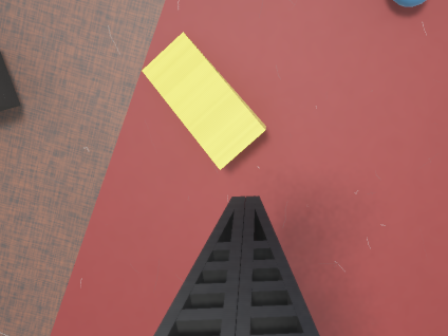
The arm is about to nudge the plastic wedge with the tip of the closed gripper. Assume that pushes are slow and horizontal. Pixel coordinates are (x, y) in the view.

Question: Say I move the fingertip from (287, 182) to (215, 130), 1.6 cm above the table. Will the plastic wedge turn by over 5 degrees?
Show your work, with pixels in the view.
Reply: In the view, it goes mostly left.
The center of mass is at (214, 112).
The push's line passes below the center of mass.
Pushing left, below the center of mass, turns it clockwise.
Answer: Yes
